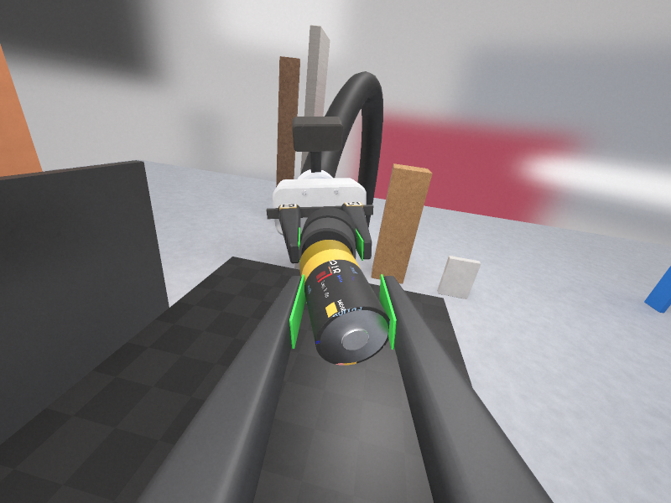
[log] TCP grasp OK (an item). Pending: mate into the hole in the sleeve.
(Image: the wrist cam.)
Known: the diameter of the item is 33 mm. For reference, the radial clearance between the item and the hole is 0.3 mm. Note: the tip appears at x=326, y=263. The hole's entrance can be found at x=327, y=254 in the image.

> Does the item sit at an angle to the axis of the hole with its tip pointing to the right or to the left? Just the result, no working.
left
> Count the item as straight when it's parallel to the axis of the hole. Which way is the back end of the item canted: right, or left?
It's canted right.
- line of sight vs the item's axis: 33°
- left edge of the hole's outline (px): x=301, y=252
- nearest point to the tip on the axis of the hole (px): x=326, y=263
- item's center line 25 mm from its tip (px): x=335, y=287
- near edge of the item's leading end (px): x=328, y=239
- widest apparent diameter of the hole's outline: 52 px
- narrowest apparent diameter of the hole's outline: 46 px
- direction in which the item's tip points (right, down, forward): [-0.22, -0.47, 0.85]
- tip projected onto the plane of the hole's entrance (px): x=327, y=254
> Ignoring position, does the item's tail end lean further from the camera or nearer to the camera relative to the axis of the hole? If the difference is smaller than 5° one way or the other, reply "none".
none
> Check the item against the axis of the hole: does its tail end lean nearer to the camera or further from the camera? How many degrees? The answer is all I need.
0°
